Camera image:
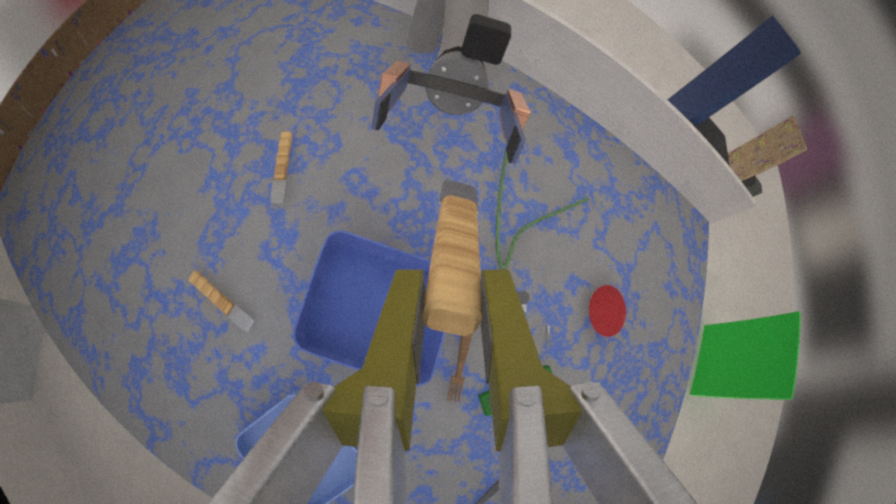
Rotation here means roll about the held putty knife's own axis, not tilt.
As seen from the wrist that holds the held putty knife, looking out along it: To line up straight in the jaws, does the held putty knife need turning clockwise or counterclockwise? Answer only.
counterclockwise
